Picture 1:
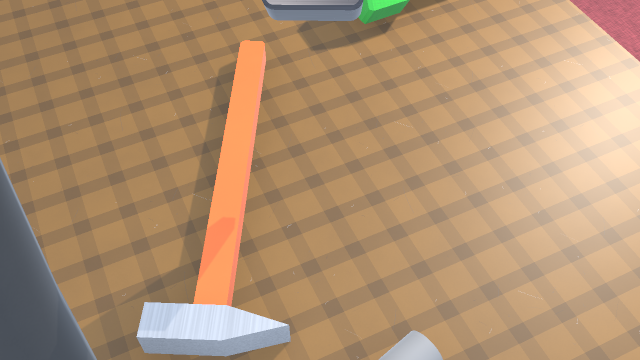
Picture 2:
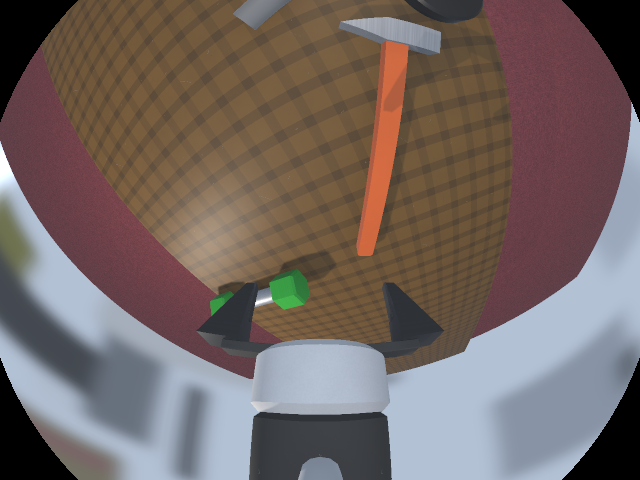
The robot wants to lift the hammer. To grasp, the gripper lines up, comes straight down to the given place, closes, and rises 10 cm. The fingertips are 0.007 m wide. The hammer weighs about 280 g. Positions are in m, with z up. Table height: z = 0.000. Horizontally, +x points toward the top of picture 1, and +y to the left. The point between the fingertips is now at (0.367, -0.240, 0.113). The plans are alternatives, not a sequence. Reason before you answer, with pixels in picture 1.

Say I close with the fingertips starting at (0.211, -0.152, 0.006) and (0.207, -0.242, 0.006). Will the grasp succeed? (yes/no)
Open fingertips: (177, 299) and (327, 305)
Their height above the table: 0.006 m
Way in: clear.
The fingers overlap it by 0.010 m from their tips.
Width at the pads: 0.019 m
Once gripped, the pads press on it head-on.
Weight: about 280 g
Center of mass: (208, 298), 0.002 m horizontally from the middle of where it's gripped
The pads can hold that.
Answer: yes

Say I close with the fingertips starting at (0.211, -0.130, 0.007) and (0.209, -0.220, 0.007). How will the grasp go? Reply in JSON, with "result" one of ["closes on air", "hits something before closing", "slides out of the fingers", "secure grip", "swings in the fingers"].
Open fingertips: (140, 299) and (290, 301)
Their height above the table: 0.007 m
Way in: clear.
The fingers overlap it by 0.009 m from their tips.
Width at the pads: 0.018 m
Once gripped, the pads press on it head-on.
Weight: about 280 g
Center of mass: (208, 298), 0.002 m horizontally from the middle of where it's gripped
The pads can hold that.
Answer: {"result": "secure grip"}

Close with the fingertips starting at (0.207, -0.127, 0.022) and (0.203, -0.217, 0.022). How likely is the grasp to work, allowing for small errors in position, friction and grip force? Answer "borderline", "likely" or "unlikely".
Open fingertips: (127, 292) and (282, 298)
Their height above the table: 0.022 m
Way in: clear.
Between the pads: nothing. They close 0.006 m short of it.
Answer: unlikely

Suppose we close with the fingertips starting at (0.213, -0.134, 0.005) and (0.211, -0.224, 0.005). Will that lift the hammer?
Open fingertips: (147, 297) and (296, 299)
Their height above the table: 0.005 m
Way in: clear.
The fingers overlap it by 0.011 m from their tips.
Width at the pads: 0.019 m
Once gripped, the pads press on it head-on.
Weight: about 280 g
Center of mass: (208, 298), 0.004 m horizontally from the middle of where it's gripped
The pads can hold that.
Answer: Yes.
